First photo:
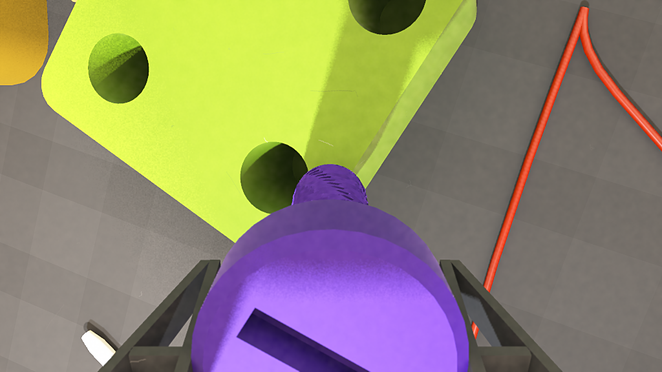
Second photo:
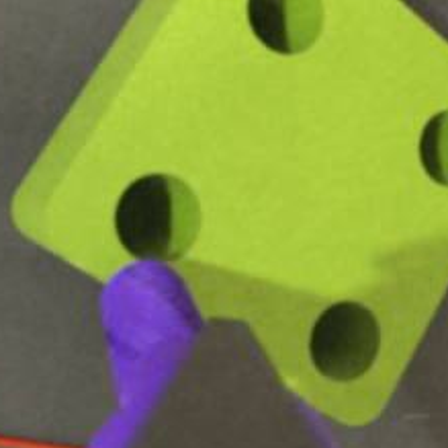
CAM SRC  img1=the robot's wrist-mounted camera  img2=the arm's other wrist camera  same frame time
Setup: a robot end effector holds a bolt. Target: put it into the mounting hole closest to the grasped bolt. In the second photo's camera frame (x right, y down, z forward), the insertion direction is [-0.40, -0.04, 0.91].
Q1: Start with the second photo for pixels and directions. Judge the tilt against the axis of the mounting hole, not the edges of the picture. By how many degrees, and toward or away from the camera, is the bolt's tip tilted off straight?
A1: 3.1 degrees, away from the camera.
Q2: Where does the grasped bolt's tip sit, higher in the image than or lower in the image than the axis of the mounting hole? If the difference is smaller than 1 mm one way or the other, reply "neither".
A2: lower
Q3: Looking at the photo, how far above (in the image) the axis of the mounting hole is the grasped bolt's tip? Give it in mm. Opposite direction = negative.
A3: -18
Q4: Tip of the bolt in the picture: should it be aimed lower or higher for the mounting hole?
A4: lower
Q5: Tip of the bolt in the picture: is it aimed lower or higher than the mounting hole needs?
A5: higher
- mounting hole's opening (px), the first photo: (274, 178)
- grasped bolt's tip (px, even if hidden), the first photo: (330, 197)
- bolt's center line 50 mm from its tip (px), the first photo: (330, 267)
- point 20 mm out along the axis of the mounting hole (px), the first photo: (247, 185)
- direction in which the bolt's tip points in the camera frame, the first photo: [0.00, -0.26, 0.97]
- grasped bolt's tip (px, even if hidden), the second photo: (145, 299)
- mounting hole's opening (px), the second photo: (158, 218)
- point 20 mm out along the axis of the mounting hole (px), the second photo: (187, 223)
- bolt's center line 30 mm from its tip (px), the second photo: (165, 362)
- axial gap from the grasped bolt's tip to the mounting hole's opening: 4 mm
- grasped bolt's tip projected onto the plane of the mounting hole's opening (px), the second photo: (139, 297)
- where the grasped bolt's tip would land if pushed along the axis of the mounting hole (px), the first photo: (334, 195)
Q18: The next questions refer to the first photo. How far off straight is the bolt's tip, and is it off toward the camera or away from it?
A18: 11.0°, away from the camera
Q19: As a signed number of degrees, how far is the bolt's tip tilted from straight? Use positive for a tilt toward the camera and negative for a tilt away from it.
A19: -11.0°
